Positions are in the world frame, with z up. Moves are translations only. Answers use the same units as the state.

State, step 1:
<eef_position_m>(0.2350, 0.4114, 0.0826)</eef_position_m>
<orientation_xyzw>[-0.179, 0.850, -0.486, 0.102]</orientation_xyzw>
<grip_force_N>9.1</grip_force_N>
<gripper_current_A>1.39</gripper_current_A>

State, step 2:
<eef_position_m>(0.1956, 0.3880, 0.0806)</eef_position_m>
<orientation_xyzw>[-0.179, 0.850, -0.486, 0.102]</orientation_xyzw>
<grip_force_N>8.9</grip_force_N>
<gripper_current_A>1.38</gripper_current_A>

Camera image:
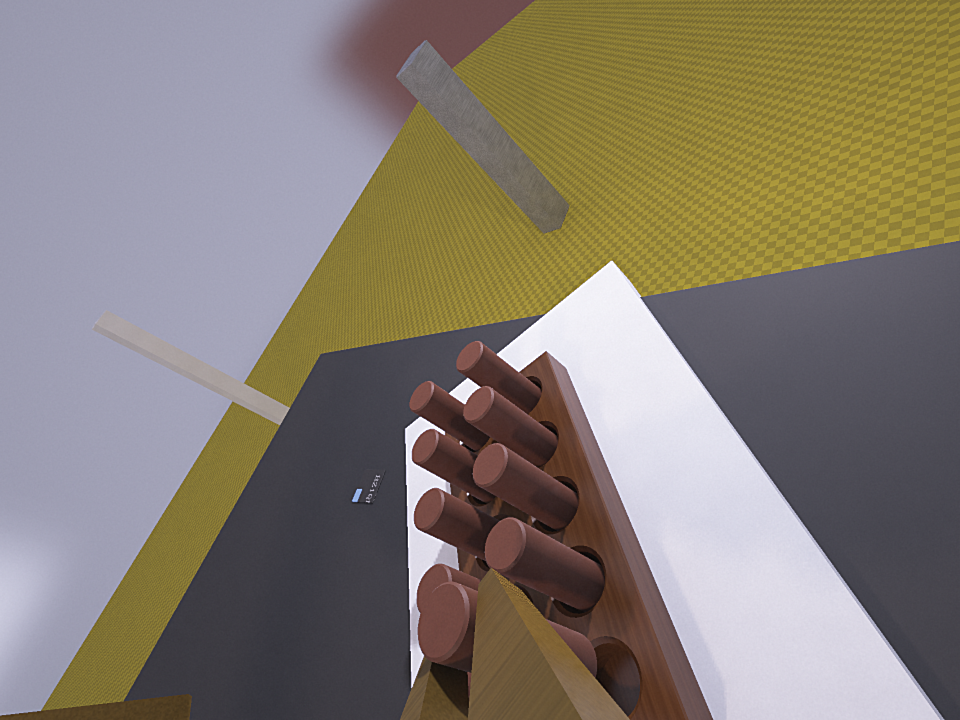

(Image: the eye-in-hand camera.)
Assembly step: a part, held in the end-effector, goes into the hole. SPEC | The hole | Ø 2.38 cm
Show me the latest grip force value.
8.9 N

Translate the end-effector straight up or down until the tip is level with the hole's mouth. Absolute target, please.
(0.1956, 0.3880, 0.0595)

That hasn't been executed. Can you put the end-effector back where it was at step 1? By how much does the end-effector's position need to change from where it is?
(0.0394, 0.0234, 0.0020)
